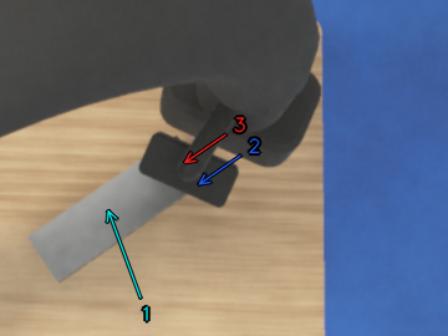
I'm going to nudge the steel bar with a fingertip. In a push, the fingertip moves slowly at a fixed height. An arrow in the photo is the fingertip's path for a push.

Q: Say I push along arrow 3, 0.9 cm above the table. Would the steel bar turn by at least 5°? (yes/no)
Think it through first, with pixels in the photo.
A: The push goes from (225, 134) to (185, 162).
In the photo, it goes mostly left.
The center of mass is at (118, 209).
The push's line passes through the center of mass.
Pushing left, through the center of mass, slides it with almost no turn.
Answer: no
